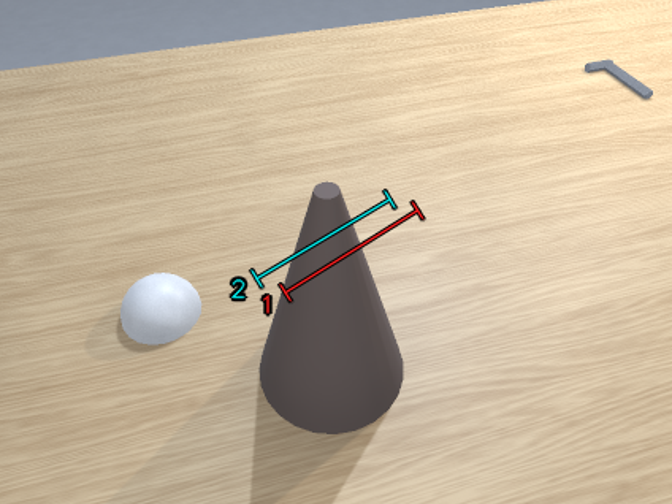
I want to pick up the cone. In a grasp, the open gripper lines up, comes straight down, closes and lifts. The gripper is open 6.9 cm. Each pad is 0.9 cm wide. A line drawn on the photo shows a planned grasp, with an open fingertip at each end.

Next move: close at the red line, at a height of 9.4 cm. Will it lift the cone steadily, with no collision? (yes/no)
no
